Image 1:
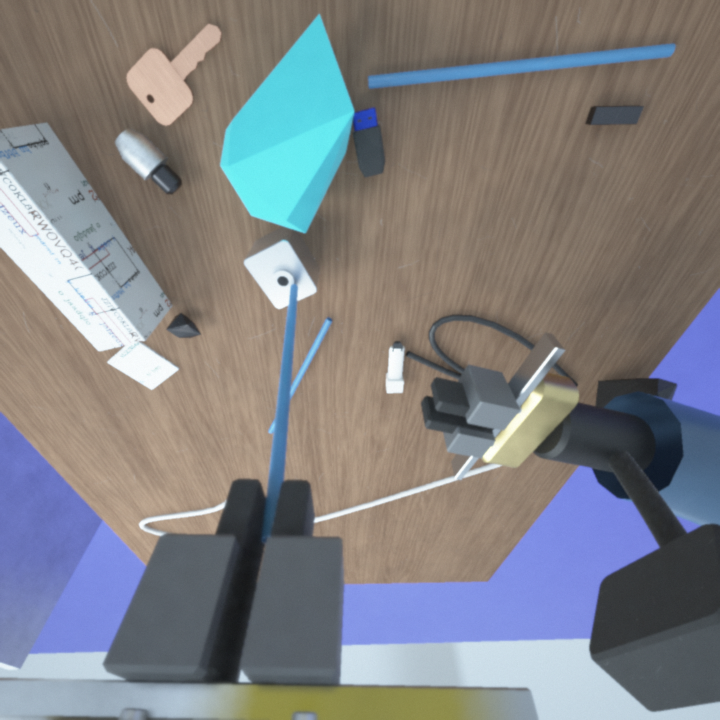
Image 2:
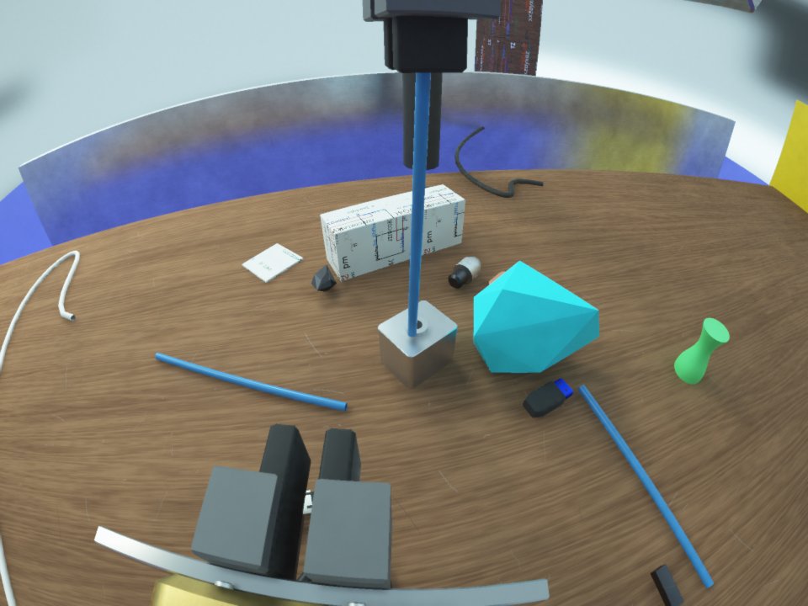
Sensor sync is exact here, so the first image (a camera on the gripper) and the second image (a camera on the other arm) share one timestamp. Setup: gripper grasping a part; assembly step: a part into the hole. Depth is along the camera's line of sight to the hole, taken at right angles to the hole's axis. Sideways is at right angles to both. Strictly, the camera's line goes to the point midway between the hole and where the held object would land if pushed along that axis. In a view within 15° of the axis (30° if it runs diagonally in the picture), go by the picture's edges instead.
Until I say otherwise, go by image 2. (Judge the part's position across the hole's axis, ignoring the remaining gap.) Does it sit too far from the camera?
No.
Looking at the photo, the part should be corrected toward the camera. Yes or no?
No
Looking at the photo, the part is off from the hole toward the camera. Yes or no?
Yes
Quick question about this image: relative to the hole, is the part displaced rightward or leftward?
It's displaced leftward.
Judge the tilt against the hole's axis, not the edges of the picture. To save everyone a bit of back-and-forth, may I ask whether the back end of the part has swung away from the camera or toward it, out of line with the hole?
Toward
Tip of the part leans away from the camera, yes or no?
Yes
